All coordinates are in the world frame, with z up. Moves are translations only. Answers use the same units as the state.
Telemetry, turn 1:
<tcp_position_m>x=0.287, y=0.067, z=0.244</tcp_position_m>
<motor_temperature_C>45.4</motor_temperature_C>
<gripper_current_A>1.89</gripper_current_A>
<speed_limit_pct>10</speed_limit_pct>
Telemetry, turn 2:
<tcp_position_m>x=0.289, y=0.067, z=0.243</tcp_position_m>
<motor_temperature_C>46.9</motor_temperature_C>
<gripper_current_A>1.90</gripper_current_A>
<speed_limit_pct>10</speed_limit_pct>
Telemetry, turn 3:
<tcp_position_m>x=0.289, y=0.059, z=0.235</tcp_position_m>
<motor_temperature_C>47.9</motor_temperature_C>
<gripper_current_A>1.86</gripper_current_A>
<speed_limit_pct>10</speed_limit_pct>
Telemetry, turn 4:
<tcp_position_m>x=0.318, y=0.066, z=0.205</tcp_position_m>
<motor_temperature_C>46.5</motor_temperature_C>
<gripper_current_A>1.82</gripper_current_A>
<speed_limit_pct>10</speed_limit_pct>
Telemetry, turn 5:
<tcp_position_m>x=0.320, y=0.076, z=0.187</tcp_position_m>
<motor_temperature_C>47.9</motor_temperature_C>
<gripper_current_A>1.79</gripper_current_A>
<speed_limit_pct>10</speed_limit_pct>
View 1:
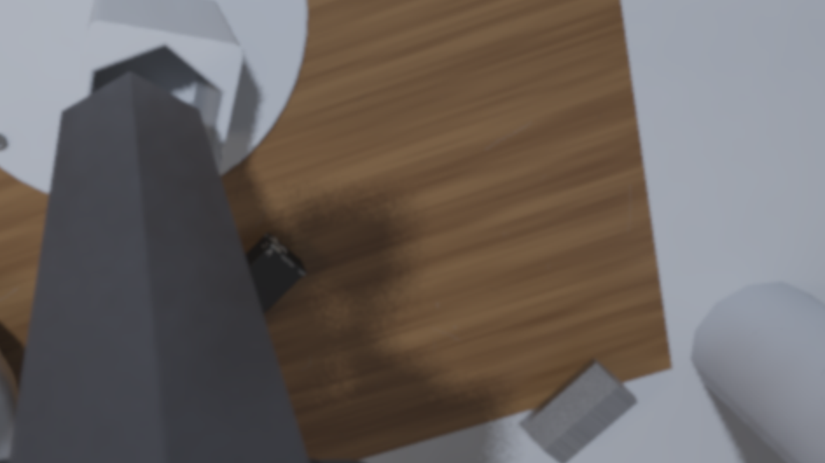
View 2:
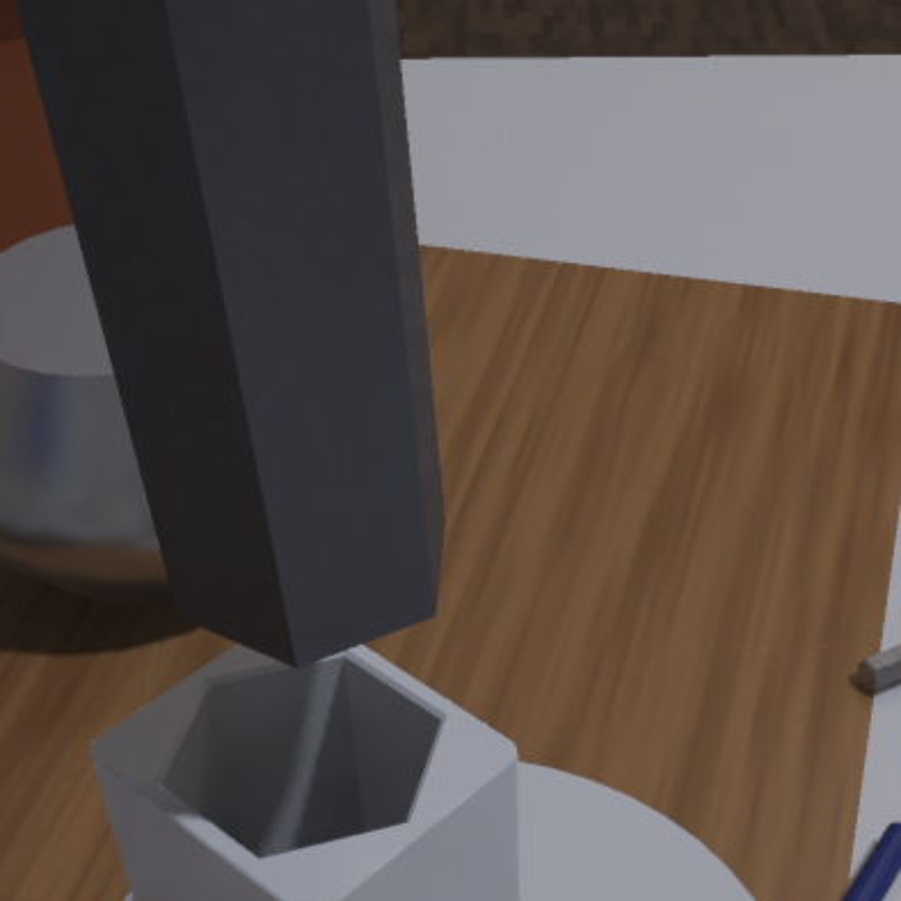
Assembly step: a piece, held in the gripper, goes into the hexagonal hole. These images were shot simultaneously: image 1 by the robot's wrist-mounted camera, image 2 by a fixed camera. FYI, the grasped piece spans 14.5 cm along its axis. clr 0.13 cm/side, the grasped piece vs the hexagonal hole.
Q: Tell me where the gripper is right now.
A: x=0.320, y=0.076, z=0.187

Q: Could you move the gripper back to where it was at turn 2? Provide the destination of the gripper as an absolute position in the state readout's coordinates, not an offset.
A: x=0.289, y=0.067, z=0.243

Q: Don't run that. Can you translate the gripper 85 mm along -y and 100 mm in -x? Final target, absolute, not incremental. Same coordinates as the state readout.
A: x=0.220, y=-0.009, z=0.187
